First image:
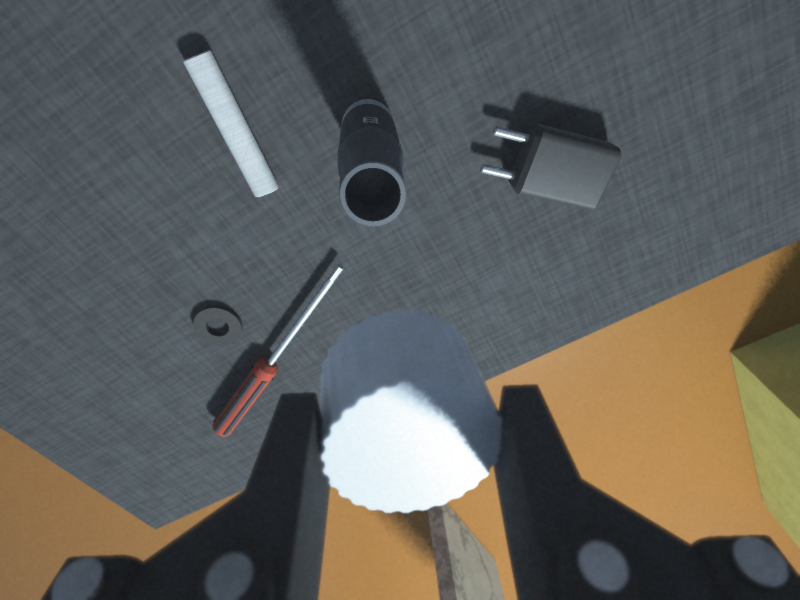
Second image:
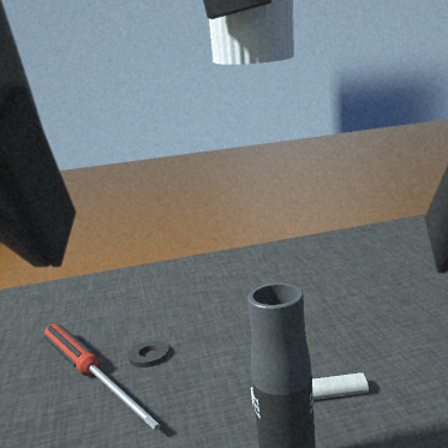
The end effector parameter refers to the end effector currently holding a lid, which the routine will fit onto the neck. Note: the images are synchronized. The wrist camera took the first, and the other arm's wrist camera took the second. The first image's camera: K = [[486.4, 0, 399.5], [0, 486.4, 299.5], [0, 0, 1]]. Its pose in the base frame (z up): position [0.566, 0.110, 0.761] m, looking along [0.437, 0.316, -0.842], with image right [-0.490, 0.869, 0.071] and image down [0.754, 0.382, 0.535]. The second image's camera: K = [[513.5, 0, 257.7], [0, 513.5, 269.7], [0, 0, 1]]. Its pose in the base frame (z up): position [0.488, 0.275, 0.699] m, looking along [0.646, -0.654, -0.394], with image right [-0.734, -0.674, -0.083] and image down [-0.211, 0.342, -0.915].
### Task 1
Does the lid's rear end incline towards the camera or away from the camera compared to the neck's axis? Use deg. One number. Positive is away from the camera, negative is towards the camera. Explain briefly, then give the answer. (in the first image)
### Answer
Leading end at (397, 374)
10 mm back along its center line: (406, 414)
If it were straight, that would be at (401, 416)
The difference has a component of 1.5 px towards the camera
At about 4.53 px/mm, that's 1.5 / 4.53 = 0.3 mm
Its rear end leans asin(0.3 / 10) = 2° that way, so its leading end points away from the camera
Answer: -2
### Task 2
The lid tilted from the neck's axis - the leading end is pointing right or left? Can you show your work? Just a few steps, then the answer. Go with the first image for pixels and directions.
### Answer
Leading end at (397, 374)
10 mm back along its center line: (406, 414)
If it were straight, that would be at (401, 416)
The difference has a component of 5.0 px right
At about 6.34 px/mm, that's 5.0 / 6.34 = 0.8 mm
Its rear end leans asin(0.8 / 10) = 5° that way, so its leading end points left
Answer: left
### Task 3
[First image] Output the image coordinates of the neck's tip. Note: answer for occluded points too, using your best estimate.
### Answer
(372, 195)
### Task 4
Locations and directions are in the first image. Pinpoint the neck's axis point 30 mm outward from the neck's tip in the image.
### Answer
(375, 234)
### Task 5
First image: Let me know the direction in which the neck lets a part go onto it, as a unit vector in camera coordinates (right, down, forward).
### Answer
[-0.07, -0.53, 0.84]
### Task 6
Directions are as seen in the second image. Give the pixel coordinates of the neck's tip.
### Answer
(275, 294)
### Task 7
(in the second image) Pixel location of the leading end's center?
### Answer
(253, 59)
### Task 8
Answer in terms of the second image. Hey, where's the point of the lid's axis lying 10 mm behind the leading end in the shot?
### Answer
(251, 25)
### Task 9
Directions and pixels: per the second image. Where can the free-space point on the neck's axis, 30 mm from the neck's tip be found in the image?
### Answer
(269, 222)
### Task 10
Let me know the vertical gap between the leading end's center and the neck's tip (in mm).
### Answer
87.4
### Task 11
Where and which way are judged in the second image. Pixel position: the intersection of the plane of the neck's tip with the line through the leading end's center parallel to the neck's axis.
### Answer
(272, 296)
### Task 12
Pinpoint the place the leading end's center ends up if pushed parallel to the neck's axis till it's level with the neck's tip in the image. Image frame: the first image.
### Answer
(379, 196)
